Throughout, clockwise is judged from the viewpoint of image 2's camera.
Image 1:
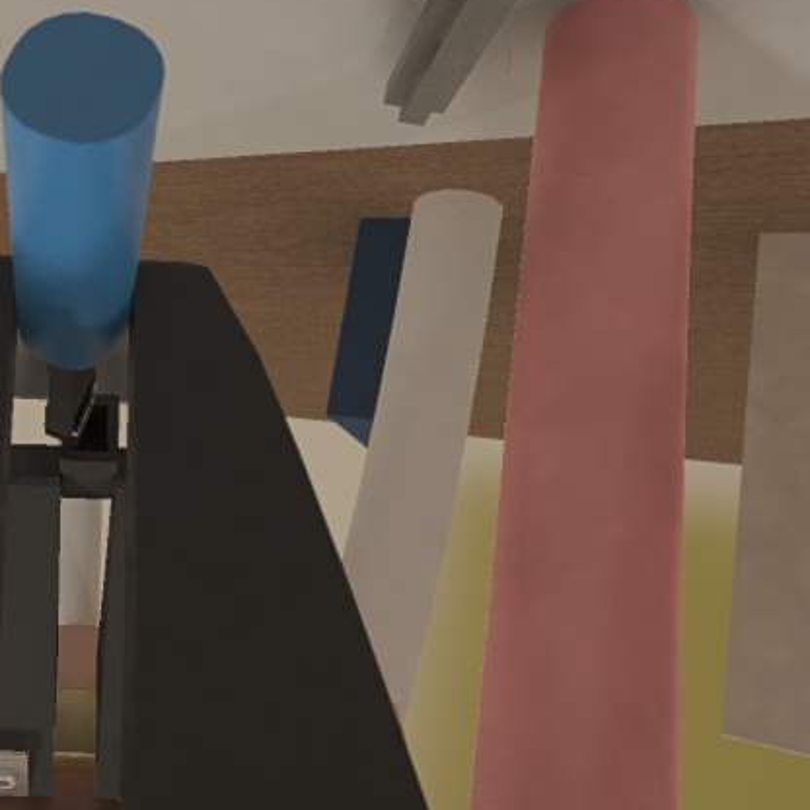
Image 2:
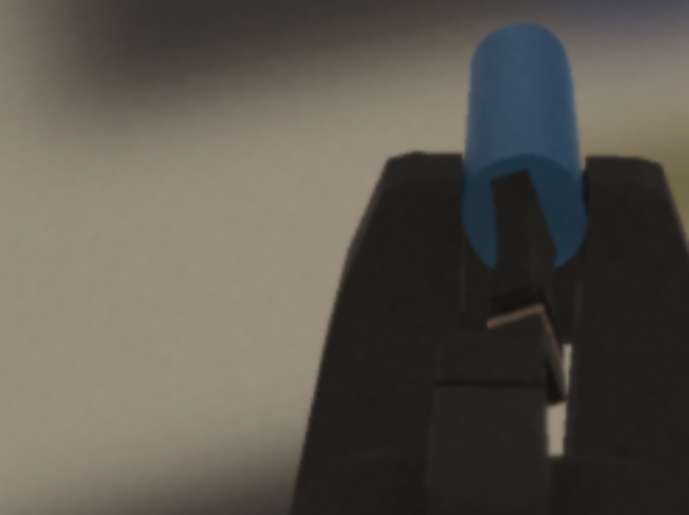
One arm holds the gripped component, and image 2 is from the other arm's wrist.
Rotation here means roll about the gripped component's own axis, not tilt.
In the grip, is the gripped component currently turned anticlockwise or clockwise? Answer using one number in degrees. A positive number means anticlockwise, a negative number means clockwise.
21
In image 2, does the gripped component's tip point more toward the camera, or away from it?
toward
